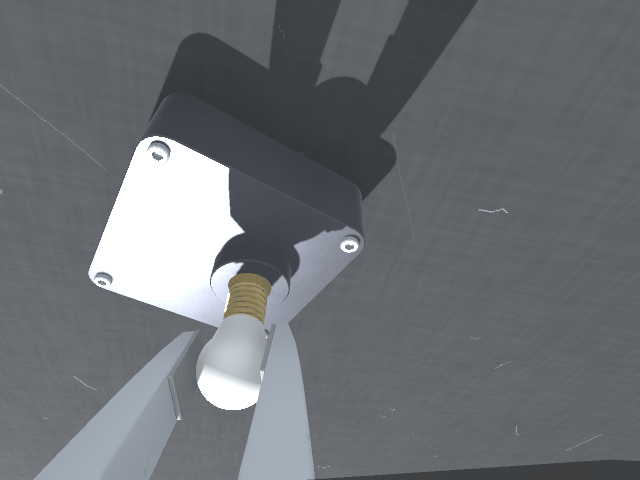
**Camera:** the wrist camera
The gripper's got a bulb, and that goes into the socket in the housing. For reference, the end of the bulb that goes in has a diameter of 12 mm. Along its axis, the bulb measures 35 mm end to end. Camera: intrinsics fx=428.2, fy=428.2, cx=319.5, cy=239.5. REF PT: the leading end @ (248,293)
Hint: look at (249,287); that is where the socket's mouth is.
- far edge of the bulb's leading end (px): (246,304)
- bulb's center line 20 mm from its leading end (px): (238,352)
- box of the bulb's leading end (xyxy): [229, 281, 267, 305]
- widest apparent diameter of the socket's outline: 44 px
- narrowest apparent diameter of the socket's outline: 27 px
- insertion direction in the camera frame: [0.01, -0.70, 0.71]
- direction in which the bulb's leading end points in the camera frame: [0.01, -0.70, 0.72]
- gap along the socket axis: 2.9 mm
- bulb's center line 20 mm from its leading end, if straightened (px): (238,352)
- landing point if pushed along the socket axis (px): (249,286)
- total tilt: 0°
